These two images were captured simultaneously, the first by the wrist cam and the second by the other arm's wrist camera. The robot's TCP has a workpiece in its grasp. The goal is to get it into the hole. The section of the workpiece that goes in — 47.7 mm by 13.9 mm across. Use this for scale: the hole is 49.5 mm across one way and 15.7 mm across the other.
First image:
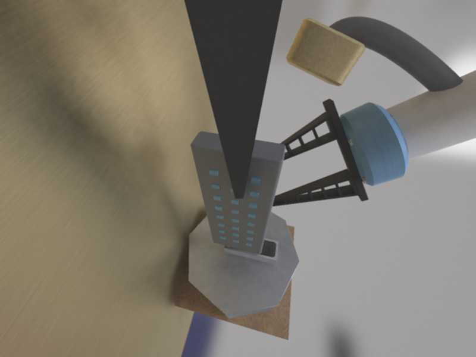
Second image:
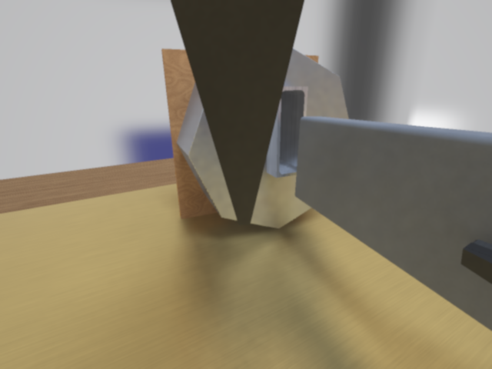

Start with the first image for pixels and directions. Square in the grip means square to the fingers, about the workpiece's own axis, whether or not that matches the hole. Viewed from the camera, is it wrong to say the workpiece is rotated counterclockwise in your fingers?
Yes
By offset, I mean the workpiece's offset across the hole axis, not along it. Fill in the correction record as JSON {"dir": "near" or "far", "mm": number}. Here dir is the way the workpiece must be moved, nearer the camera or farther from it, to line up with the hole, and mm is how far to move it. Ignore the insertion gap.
{"dir": "far", "mm": 2.2}
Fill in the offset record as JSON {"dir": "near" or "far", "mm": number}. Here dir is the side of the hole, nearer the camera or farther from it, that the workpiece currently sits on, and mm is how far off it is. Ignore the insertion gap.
{"dir": "near", "mm": 2.2}
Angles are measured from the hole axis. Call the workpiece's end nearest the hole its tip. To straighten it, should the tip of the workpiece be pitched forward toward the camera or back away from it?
The tip should be pitched back away from the camera.
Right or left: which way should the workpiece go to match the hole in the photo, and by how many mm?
Right, 13.9 mm
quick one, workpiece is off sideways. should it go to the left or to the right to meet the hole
to the right
